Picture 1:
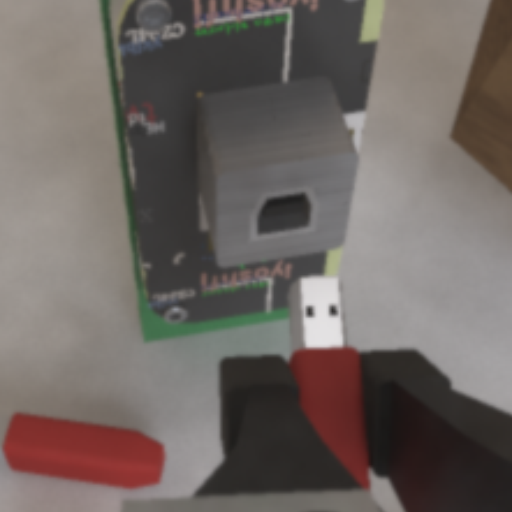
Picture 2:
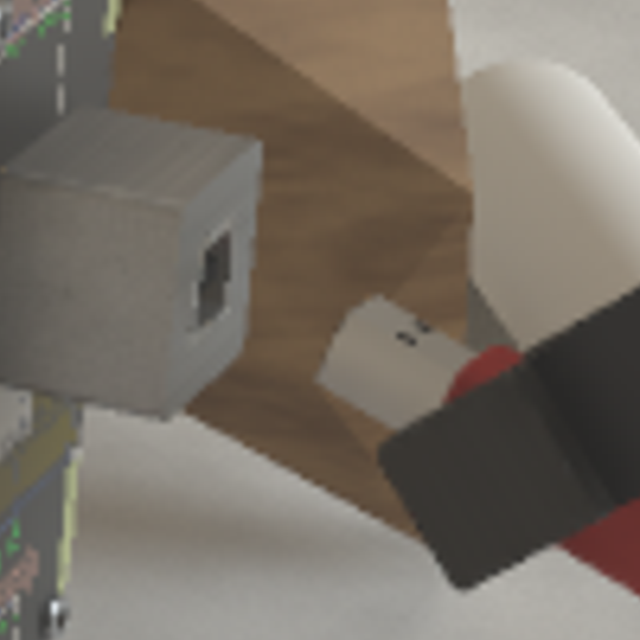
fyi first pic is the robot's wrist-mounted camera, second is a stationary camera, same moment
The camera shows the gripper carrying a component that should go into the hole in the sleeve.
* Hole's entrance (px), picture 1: [284, 213]
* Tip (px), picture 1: [315, 284]
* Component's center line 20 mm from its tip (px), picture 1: [324, 408]
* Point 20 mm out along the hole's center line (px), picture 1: [314, 311]
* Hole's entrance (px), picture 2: [213, 280]
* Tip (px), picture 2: [347, 335]
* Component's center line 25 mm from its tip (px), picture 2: [581, 475]
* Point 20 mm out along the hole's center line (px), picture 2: [425, 323]
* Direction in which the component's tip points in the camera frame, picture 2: [-0.78, -0.50, 0.37]
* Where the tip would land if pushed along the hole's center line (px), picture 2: [219, 308]
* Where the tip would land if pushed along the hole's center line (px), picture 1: [297, 226]
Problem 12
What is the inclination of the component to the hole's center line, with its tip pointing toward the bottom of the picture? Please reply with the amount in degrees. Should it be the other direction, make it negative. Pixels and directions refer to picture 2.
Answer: -19
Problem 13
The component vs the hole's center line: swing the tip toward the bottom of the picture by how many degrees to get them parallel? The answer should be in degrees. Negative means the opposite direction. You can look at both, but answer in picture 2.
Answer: 19
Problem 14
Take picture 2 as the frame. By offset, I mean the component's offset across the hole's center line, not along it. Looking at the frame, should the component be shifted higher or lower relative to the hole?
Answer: Higher
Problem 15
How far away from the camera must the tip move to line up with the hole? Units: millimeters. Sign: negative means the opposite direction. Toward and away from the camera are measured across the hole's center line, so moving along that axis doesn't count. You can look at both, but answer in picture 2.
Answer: -3.5
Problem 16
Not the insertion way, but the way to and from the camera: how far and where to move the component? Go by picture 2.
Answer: 3.5 mm closer to the camera
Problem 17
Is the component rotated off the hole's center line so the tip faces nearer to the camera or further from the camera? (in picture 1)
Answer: Nearer
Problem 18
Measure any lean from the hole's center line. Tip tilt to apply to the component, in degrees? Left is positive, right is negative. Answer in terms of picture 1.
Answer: +12°
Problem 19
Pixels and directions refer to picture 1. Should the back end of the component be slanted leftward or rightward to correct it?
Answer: It should be slanted rightward.
